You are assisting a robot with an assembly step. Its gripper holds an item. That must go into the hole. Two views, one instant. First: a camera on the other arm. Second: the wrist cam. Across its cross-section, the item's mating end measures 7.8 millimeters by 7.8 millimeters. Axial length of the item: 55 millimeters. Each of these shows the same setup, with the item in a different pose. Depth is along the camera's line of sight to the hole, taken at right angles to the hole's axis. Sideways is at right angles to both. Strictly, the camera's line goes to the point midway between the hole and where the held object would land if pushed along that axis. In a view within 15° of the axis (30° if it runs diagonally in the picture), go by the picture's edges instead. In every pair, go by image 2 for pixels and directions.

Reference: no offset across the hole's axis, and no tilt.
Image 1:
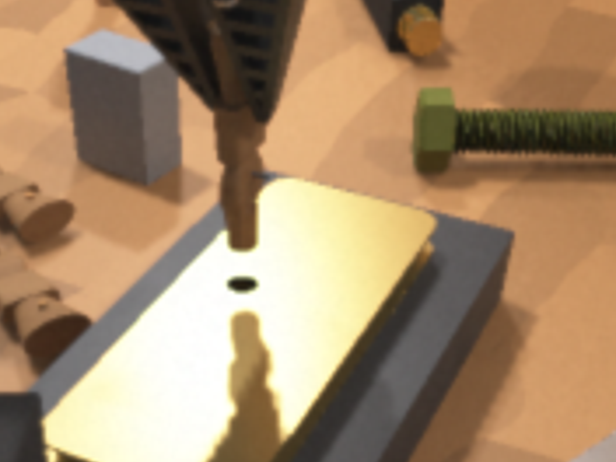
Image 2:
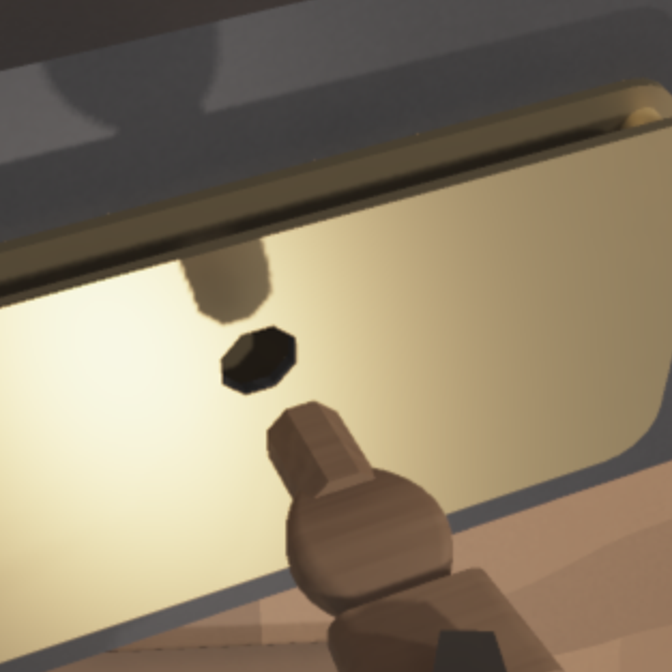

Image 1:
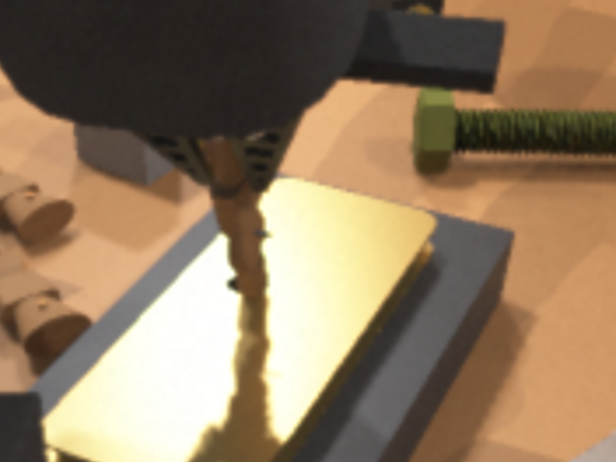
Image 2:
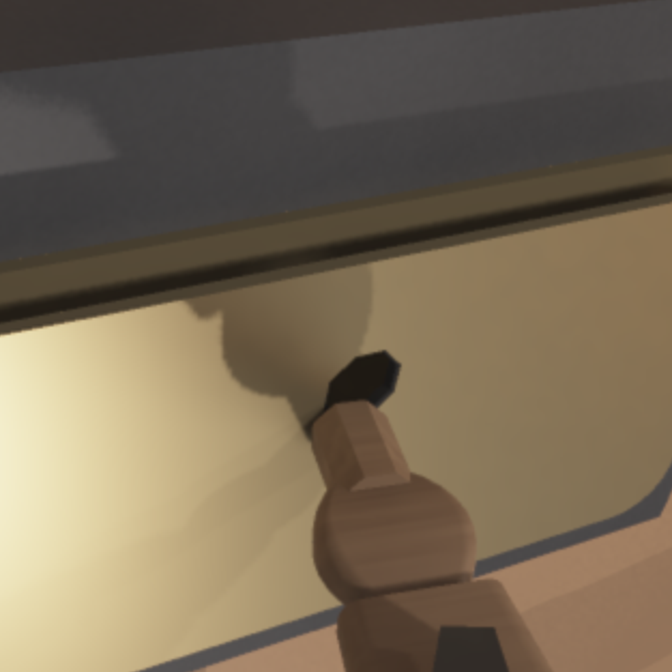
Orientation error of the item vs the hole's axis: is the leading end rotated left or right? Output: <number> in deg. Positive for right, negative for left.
+12
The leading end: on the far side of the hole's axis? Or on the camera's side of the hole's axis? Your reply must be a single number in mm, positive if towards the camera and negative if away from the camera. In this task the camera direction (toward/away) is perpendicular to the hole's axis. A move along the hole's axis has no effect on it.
-2
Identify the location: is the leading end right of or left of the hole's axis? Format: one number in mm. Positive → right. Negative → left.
-4
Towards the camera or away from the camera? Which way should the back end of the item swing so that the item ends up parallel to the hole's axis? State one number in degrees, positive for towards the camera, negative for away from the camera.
-10
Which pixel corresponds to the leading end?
[347, 429]
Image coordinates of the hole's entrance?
[362, 387]

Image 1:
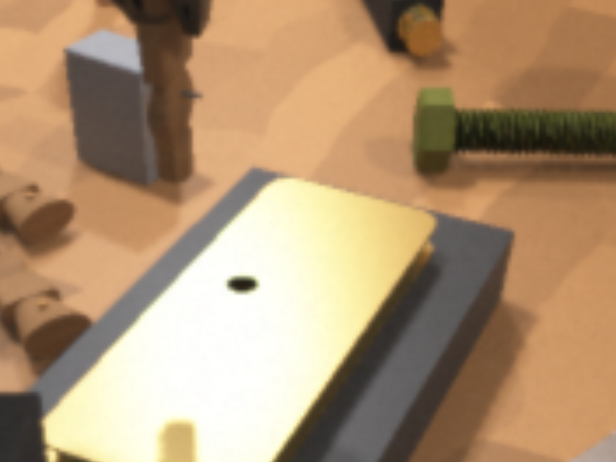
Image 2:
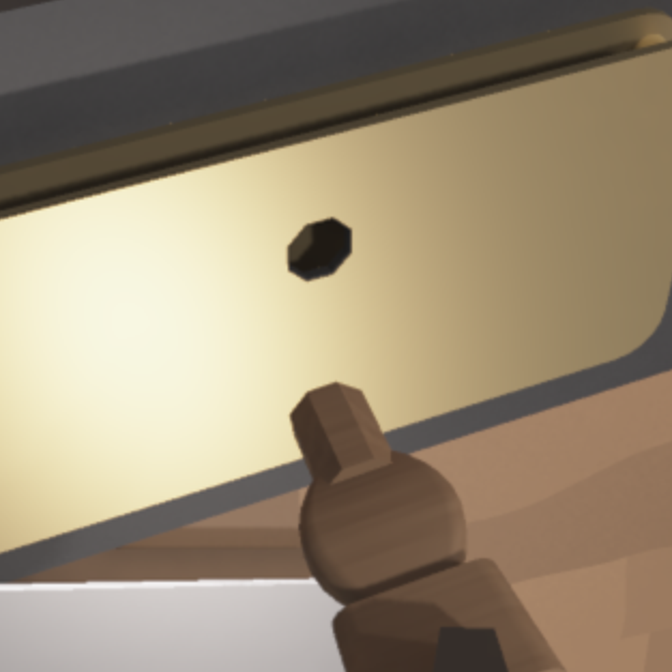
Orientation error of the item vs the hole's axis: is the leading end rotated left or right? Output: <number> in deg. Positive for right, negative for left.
+5
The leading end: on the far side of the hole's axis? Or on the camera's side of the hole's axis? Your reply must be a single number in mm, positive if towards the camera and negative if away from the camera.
+15
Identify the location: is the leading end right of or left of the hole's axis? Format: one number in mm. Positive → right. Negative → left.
-9
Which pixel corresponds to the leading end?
[326, 411]
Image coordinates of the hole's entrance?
[319, 250]

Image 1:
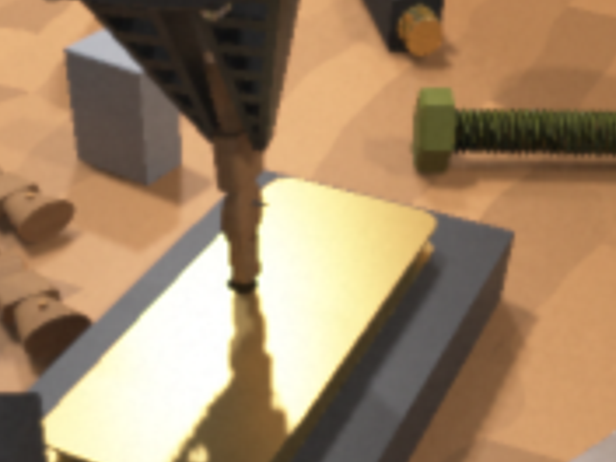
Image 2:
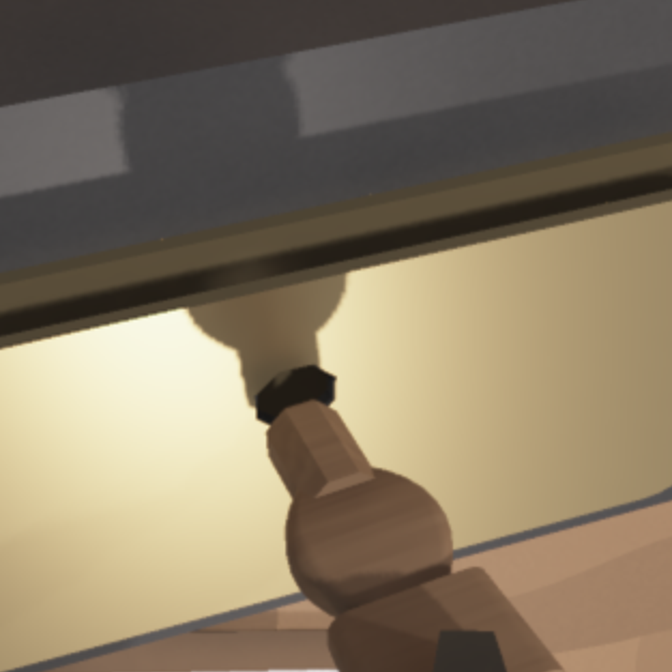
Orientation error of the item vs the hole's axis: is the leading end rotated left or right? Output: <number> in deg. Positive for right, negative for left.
-5
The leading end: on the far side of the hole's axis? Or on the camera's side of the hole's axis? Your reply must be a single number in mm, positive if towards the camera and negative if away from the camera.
-1
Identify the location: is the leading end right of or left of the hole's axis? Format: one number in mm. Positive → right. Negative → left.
-1
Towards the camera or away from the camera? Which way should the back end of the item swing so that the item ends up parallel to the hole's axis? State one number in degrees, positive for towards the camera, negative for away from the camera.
-3
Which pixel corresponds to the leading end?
[300, 430]
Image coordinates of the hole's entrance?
[295, 398]
